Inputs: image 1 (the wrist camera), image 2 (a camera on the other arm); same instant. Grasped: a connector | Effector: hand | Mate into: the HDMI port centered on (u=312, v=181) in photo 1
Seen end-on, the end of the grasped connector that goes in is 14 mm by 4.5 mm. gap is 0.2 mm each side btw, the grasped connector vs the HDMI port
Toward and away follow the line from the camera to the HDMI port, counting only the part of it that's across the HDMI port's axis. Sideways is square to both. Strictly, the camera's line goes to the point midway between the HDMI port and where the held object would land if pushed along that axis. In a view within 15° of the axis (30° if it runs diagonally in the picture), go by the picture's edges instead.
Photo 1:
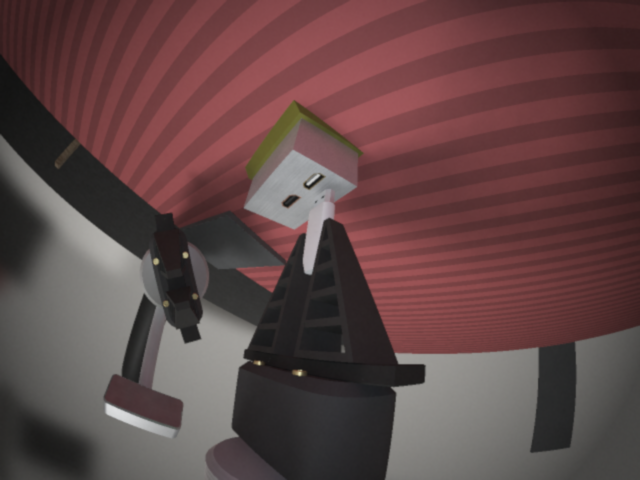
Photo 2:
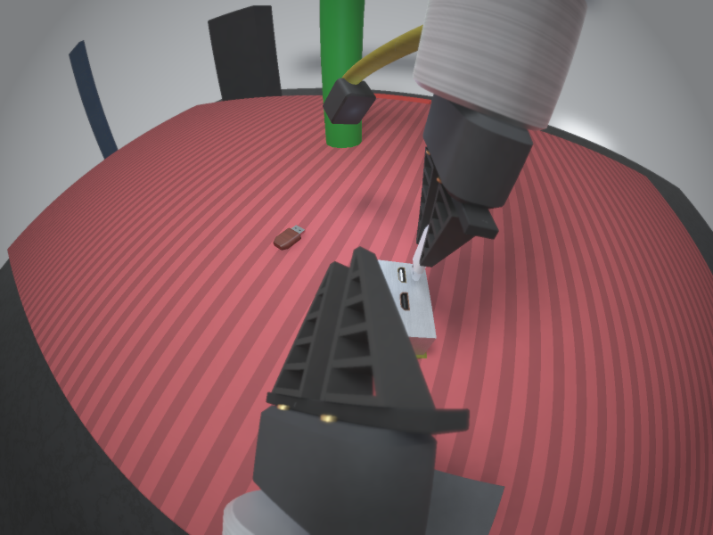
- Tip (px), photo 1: [323, 194]
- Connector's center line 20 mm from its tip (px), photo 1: [319, 226]
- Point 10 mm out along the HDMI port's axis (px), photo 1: [310, 196]
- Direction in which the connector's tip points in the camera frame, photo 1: [0.10, -0.89, 0.45]
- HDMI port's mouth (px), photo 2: [401, 274]
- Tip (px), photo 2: [414, 273]
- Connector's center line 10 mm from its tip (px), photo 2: [418, 264]
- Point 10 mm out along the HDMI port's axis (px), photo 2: [405, 265]
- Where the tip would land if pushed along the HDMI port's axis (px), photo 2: [412, 277]
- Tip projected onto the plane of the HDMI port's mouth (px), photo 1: [324, 189]

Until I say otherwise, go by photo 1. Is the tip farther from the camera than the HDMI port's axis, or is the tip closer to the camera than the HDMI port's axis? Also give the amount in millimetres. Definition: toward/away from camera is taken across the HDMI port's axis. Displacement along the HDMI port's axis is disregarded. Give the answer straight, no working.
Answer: 5.5 mm farther

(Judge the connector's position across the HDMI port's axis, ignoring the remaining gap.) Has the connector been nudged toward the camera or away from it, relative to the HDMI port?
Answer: Away from it

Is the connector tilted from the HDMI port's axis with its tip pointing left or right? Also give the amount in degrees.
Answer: 0.5° left

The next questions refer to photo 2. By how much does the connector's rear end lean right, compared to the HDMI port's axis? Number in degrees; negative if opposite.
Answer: +0.7

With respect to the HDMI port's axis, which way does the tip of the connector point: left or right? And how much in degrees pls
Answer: 0.7° left
